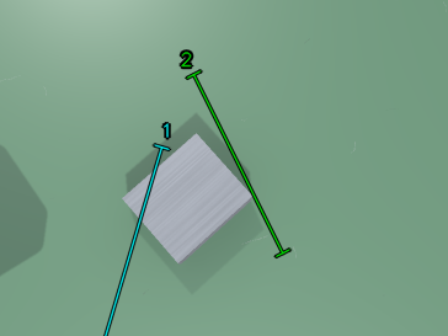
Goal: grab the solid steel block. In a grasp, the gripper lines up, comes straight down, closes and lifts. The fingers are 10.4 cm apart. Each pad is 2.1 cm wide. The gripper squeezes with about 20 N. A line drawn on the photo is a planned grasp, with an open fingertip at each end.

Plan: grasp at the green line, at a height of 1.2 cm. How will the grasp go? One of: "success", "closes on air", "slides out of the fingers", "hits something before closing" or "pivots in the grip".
slides out of the fingers
